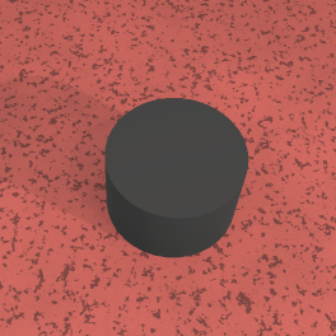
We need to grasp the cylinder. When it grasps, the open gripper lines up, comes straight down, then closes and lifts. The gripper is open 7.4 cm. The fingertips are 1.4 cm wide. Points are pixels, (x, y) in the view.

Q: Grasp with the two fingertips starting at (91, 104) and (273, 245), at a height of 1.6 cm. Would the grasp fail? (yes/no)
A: no
